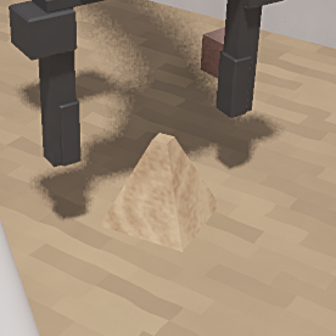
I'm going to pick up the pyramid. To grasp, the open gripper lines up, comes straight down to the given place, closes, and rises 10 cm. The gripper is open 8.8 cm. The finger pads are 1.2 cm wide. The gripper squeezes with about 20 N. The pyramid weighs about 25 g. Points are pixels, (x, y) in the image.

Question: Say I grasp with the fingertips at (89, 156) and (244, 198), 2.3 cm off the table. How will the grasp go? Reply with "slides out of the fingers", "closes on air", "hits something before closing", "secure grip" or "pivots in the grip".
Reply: secure grip
